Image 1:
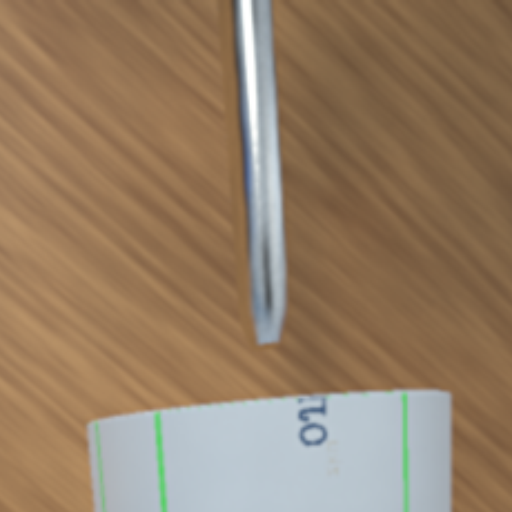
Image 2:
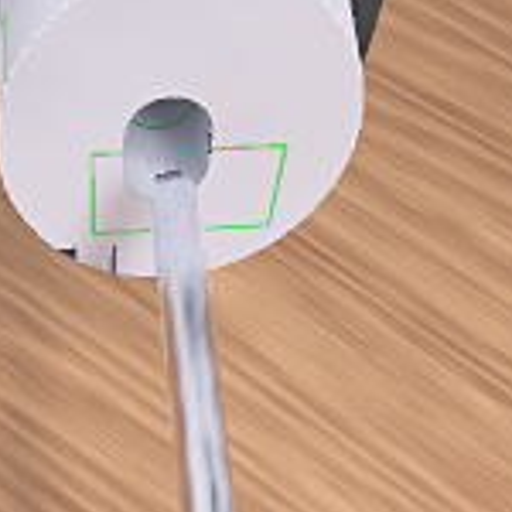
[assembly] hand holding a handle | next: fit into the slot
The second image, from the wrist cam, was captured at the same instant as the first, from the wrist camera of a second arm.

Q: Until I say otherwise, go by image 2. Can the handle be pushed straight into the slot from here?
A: Yes. It's lined up and straight, so slide it straight in.
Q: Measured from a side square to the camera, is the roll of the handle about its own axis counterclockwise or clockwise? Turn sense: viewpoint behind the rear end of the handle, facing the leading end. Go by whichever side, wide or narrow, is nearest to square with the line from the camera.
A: clockwise
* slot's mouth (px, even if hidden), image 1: (266, 411)
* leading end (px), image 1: (265, 346)
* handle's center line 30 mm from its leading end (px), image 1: (250, 112)
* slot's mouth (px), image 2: (167, 151)
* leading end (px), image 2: (172, 189)
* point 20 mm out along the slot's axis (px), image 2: (176, 268)
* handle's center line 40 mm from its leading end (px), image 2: (200, 453)
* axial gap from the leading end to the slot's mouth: 8.9 mm
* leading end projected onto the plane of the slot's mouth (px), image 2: (168, 139)
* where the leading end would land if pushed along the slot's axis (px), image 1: (268, 410)
